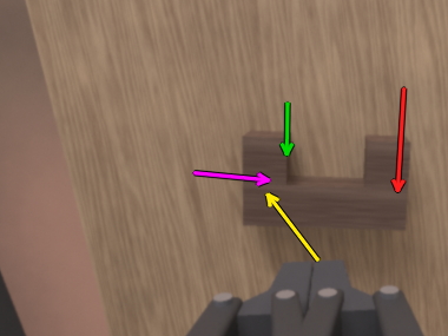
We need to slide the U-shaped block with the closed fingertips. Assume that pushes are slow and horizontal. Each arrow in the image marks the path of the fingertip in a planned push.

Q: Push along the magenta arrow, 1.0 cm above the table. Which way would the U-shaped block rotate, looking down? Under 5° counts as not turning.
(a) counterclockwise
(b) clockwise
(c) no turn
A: c
